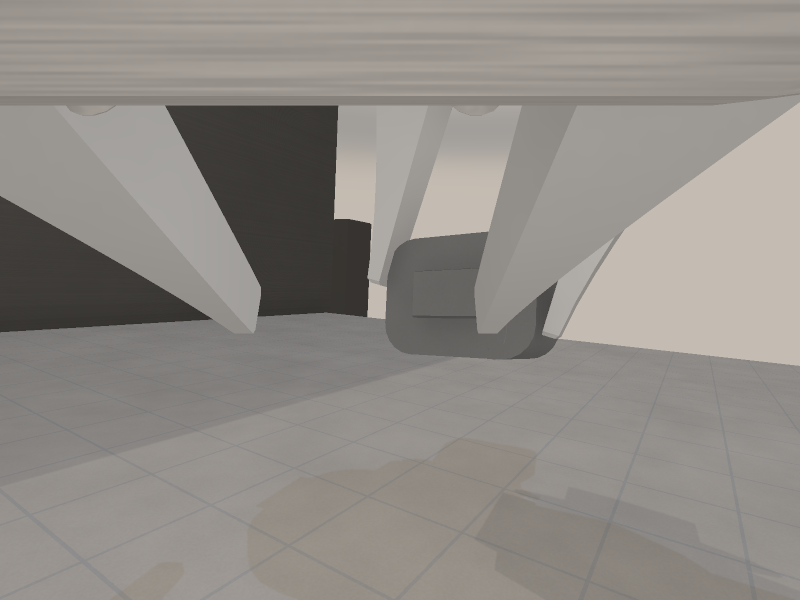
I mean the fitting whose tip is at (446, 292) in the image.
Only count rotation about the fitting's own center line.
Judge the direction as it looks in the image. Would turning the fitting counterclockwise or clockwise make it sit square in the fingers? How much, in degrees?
clockwise, 16 deg
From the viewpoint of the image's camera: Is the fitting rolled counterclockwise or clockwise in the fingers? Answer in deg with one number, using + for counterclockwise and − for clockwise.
16
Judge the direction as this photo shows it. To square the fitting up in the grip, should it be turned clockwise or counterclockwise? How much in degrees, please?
clockwise, 16 deg
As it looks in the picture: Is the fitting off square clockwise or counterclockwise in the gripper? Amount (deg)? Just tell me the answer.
counterclockwise, 16 deg
